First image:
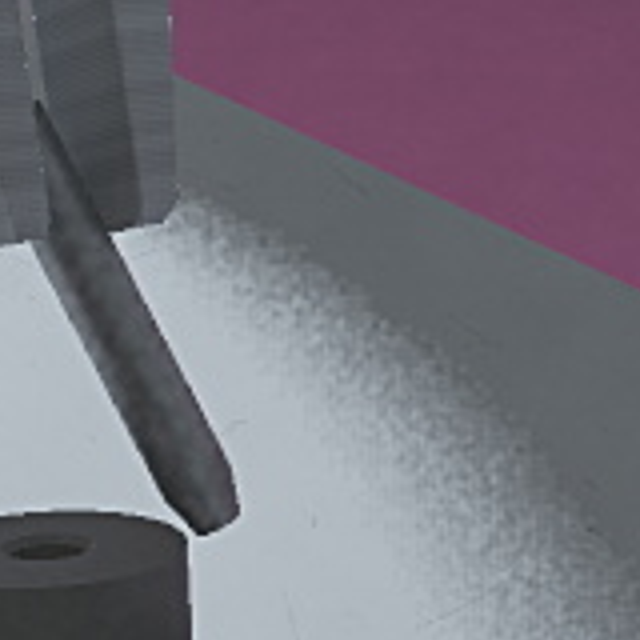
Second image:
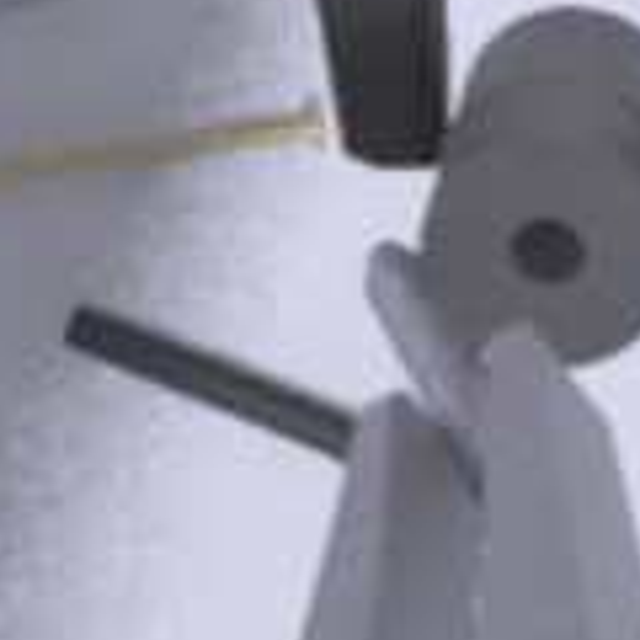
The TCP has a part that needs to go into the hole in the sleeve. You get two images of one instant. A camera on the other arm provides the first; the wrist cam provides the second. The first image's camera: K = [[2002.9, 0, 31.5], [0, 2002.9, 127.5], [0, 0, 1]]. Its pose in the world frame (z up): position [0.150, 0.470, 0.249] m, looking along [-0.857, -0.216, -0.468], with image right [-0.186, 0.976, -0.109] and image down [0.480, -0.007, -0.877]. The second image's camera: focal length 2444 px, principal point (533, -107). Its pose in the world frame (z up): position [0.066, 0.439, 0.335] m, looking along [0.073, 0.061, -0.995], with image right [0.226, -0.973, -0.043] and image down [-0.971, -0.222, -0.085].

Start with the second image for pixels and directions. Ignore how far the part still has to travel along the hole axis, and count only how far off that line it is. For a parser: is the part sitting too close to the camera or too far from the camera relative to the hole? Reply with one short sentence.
It is too far from the camera.
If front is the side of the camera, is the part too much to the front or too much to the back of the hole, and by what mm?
Too much to the back, 3 mm.
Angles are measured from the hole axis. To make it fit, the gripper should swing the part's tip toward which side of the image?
Right
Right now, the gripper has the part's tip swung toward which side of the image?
Left
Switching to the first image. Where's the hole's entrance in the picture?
(47, 546)
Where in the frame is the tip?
(218, 523)
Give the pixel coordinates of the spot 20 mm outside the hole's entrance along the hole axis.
(29, 233)
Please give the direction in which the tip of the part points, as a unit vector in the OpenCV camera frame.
[0.46, 0.89, 0.01]
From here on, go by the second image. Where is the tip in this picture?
(386, 260)
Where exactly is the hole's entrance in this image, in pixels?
(546, 256)
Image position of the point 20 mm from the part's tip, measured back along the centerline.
(474, 417)
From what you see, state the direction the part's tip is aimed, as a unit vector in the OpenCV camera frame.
[-0.32, -0.35, 0.88]
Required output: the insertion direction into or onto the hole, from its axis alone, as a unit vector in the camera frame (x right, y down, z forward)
[0.10, -0.34, 0.94]
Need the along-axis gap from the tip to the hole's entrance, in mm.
1 mm
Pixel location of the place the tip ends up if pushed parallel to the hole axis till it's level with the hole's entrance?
(388, 254)
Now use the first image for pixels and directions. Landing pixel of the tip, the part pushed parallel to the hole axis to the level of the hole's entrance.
(219, 536)
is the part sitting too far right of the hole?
yes
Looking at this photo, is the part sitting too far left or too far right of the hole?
It's sitting too far right.
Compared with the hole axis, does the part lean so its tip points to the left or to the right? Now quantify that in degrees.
right, 25°
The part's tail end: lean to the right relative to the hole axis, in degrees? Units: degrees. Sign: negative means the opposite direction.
-25
